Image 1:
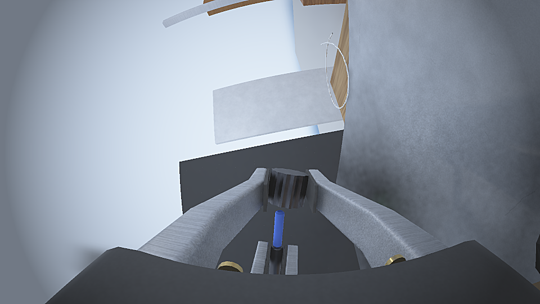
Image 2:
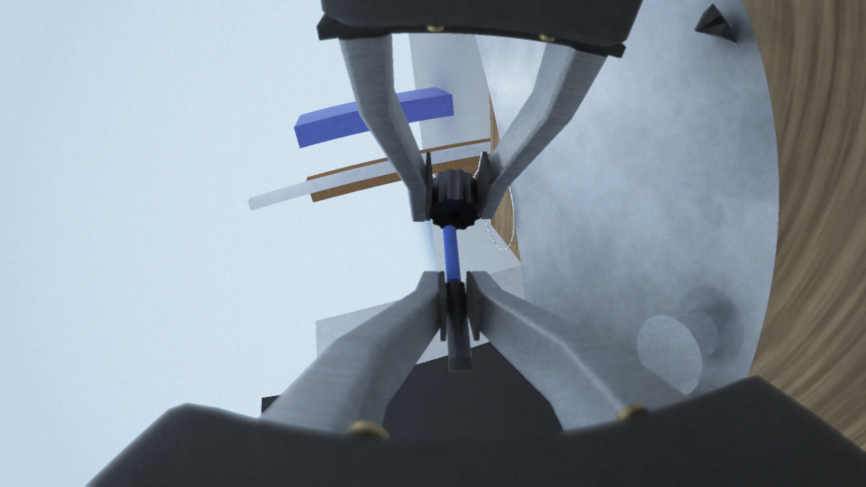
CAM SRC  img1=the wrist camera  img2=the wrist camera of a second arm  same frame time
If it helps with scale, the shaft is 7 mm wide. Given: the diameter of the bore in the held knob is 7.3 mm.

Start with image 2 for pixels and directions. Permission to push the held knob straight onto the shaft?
No. Swing the held knob's back end 4.9° left and 5.5° toward the camera, pivoting on its leading end. Shift the held knob 3 mm left and 1 mm toward the camera. Then guide it straight on.
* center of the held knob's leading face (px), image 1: [285, 202]
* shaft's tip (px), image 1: [279, 211]
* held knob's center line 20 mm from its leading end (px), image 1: [289, 175]
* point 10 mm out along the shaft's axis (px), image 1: [280, 198]
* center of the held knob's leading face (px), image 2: [454, 215]
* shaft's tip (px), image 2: [449, 227]
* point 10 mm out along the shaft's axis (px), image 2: [447, 211]
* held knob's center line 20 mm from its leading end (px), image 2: [454, 189]
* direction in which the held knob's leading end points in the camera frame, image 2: [-0.05, 0.82, -0.56]
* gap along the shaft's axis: 8 mm
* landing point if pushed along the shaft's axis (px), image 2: [455, 227]
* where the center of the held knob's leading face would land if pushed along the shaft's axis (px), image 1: [284, 211]
